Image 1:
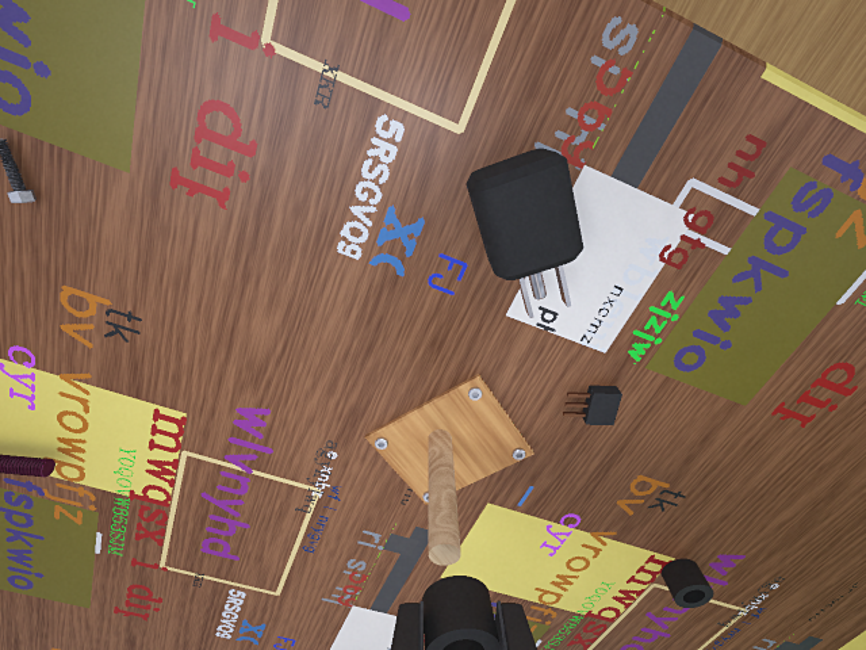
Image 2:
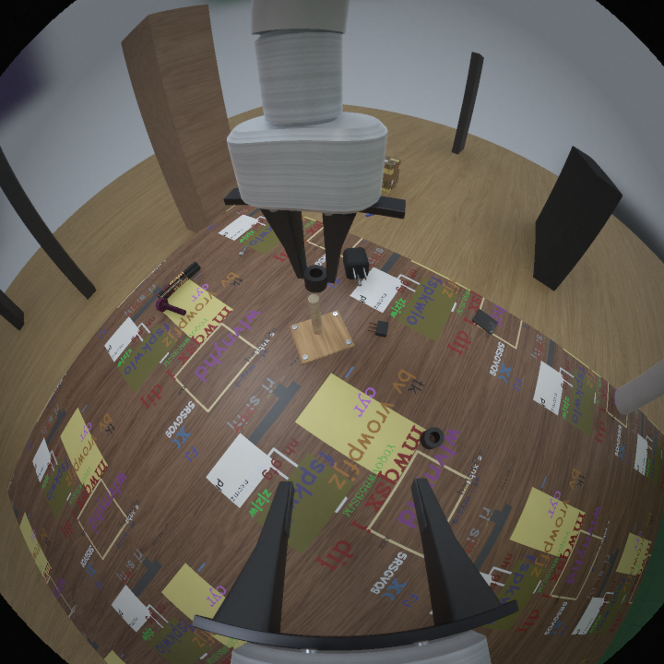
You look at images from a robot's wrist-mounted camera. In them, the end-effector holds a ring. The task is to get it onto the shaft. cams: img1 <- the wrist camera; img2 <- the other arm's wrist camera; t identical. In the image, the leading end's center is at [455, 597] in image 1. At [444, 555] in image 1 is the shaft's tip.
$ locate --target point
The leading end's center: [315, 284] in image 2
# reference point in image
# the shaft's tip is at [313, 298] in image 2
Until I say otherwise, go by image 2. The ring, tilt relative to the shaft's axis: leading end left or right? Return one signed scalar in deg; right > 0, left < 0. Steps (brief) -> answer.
Leading end at [315, 284]
10 mm back along its center line: [315, 276]
If it were straight, that would be at [315, 277]
The difference has a component of 0.9 px right
At about 1.19 px/mm, that's 0.9 / 1.19 = 0.8 mm
Its tail end leans asin(0.8 / 10) = 5° that way, so its leading end points left
So: -5
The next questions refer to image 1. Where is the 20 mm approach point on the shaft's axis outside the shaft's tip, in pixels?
[447, 618]
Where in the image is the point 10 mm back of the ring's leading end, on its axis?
[460, 633]
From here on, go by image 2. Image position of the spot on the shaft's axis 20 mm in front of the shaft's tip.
[311, 284]
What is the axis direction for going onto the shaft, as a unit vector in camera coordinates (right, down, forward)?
[0.01, 0.50, 0.86]
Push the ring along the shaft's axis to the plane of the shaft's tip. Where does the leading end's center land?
[317, 296]
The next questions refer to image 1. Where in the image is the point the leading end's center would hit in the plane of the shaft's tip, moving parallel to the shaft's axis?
[452, 548]
